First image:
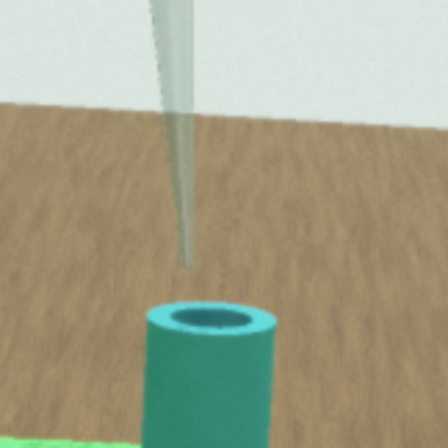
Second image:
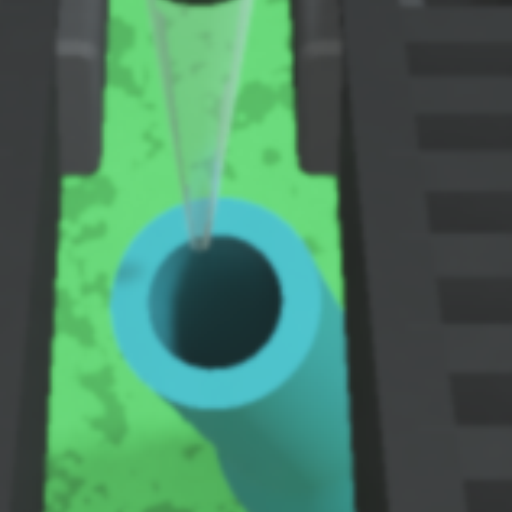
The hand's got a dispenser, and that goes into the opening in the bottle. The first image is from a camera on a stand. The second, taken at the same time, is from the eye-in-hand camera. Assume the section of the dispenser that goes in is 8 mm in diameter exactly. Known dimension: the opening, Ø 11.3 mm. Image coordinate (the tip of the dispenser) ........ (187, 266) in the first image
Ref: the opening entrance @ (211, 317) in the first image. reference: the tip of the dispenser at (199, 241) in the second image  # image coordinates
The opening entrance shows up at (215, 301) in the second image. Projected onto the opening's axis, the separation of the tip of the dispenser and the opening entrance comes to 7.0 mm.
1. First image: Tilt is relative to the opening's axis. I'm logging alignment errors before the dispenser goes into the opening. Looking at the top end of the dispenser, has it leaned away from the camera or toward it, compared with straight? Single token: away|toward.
away
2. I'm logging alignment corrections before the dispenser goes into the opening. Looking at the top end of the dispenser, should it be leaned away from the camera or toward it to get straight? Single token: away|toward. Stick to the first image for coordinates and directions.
toward
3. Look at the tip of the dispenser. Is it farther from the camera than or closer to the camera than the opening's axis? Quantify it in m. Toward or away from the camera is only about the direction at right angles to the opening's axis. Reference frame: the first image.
0.000 m
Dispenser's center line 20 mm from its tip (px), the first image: (178, 118)
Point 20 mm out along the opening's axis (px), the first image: (219, 173)
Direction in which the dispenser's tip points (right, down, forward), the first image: [0.06, 1.00, 0.05]
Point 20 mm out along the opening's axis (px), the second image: (176, 252)
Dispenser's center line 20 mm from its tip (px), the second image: (199, 147)
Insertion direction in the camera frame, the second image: [0.15, 0.34, 0.93]
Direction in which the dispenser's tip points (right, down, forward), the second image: [0.00, 0.48, 0.88]
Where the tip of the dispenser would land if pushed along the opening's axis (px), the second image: (212, 258)
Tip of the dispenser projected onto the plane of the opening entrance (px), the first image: (185, 315)
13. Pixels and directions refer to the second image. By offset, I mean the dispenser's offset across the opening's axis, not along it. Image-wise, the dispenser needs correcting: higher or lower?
Lower
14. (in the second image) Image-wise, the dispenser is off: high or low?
High
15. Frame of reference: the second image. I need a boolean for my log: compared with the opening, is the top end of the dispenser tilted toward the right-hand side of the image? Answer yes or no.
yes
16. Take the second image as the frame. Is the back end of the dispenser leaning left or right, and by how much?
Right, 9°
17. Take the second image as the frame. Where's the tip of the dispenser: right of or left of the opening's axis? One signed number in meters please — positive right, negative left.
0.000
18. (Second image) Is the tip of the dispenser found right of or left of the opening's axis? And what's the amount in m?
0.000 m
